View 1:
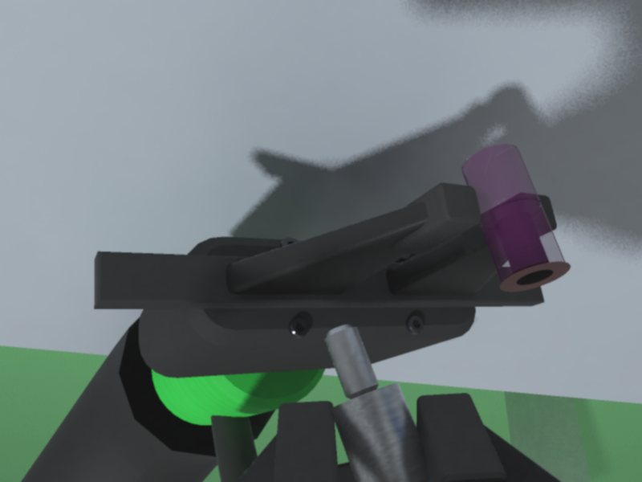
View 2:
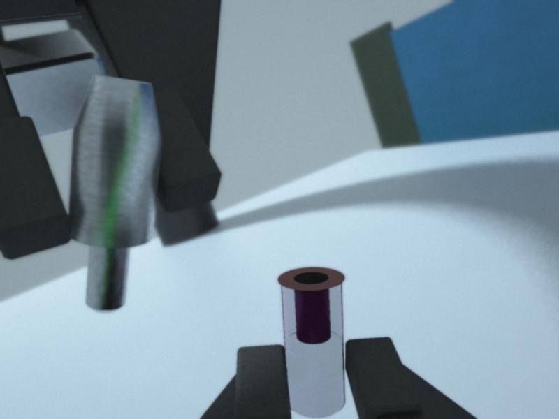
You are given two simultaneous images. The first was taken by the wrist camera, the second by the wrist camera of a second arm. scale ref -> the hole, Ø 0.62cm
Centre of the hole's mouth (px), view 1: (534, 277)
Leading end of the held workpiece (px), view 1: (338, 328)
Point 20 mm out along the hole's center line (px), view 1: (580, 396)
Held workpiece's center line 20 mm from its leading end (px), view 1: (386, 454)
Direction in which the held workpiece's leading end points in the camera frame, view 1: [-0.35, -0.89, 0.31]
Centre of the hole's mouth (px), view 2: (311, 278)
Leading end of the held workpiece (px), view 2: (105, 307)
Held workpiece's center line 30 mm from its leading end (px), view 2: (121, 94)
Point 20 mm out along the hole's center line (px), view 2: (306, 164)
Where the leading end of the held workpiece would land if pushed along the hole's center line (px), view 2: (107, 326)
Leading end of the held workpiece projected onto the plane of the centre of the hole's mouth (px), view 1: (335, 311)
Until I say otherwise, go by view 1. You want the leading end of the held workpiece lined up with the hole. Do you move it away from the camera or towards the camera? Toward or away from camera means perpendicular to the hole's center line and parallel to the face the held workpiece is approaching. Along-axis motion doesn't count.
Away
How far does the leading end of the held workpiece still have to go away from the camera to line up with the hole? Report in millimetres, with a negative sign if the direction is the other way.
+10.1
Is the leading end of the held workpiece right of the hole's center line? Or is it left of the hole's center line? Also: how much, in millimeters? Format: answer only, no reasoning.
Left, 32.6 mm
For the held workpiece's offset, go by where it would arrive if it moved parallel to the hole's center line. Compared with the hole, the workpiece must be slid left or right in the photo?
Right
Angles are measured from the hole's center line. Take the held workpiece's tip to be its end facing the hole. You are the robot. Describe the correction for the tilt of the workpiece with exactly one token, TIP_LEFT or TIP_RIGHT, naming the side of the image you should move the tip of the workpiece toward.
TIP_RIGHT
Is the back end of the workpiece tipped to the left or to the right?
right
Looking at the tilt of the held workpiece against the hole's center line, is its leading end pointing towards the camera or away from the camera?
Towards
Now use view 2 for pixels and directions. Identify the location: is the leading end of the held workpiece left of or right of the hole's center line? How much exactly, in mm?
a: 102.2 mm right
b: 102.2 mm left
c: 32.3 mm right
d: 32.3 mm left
d
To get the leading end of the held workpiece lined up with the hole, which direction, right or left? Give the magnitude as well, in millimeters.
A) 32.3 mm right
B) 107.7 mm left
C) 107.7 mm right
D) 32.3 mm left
A
